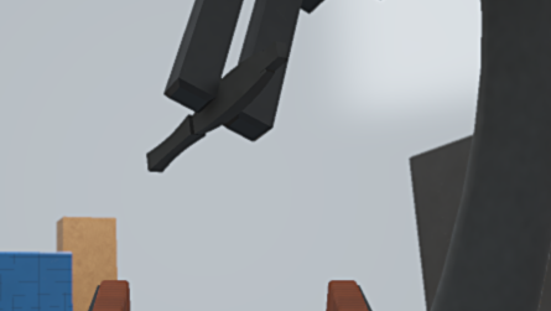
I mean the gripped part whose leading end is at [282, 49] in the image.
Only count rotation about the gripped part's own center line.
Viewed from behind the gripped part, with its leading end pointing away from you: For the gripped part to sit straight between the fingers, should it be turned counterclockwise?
Yes
